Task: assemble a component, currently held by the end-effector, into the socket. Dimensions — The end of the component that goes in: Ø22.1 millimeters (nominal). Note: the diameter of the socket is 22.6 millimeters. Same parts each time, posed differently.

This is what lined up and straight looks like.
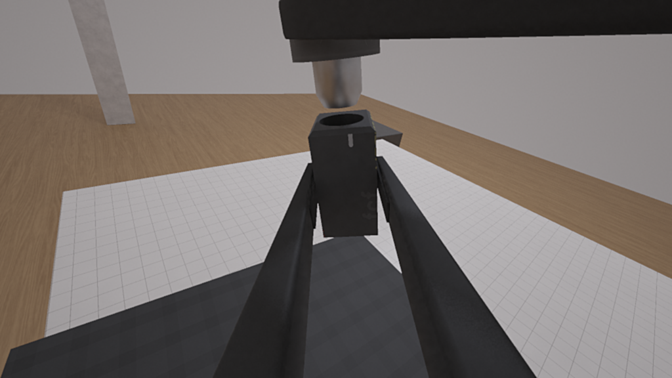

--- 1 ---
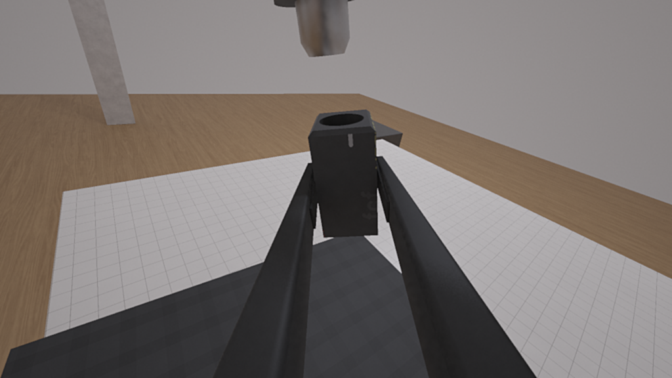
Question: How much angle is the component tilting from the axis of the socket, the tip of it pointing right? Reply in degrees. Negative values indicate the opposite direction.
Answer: 0
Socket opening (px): (341, 119)

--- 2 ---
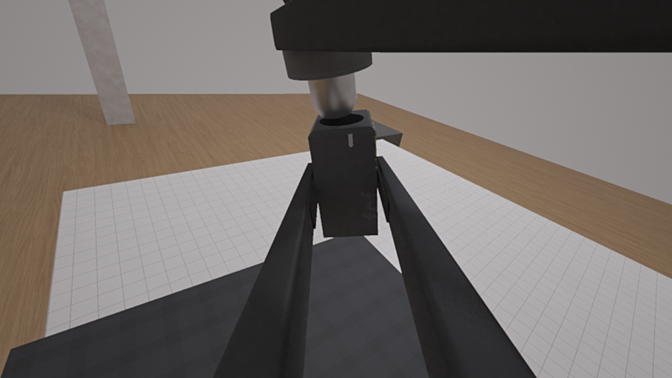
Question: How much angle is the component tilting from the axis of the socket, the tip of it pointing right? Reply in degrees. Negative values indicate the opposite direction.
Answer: +3
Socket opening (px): (341, 119)

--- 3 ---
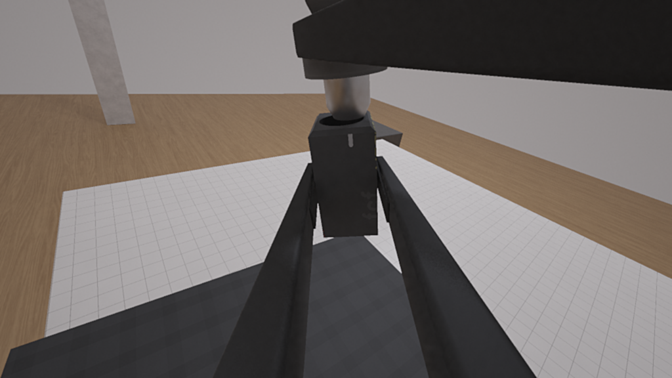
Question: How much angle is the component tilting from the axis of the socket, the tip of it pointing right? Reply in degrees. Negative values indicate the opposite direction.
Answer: +1
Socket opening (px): (341, 119)

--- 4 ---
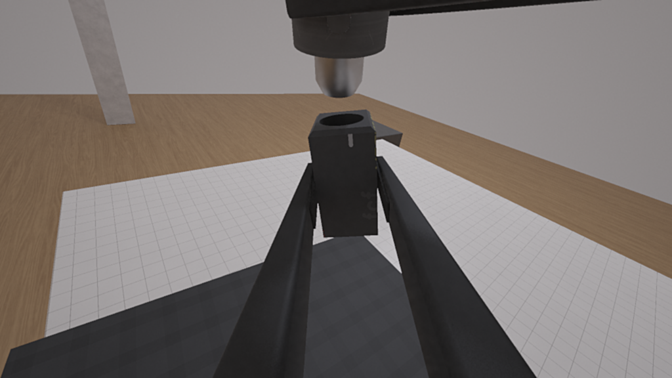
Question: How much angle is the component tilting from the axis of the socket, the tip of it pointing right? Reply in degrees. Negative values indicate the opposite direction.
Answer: -6
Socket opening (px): (341, 119)
